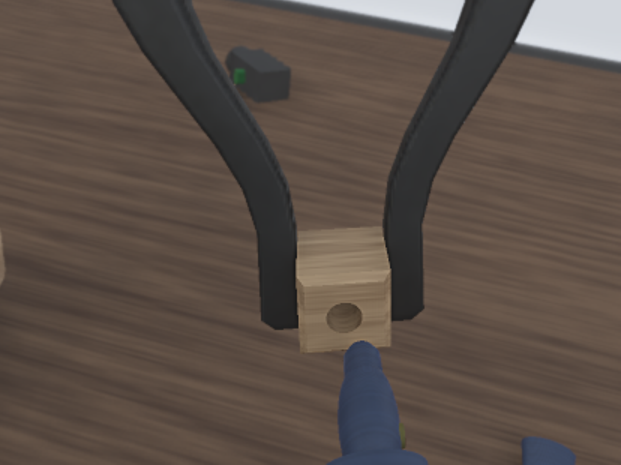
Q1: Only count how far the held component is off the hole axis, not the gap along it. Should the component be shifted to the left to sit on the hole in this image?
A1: Yes
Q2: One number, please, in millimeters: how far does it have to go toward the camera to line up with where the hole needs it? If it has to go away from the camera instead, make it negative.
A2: +1 mm
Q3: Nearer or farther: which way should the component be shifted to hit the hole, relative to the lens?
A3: Nearer
